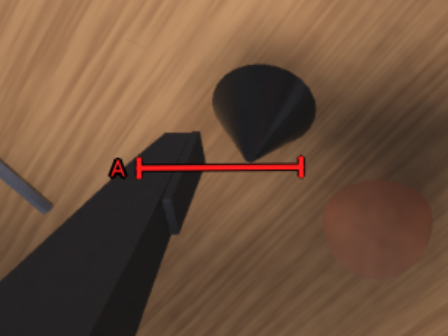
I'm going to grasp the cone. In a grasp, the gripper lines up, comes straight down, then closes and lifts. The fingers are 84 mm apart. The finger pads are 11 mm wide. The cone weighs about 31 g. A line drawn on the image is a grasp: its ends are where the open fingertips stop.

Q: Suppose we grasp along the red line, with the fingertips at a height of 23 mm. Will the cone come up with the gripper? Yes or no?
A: No
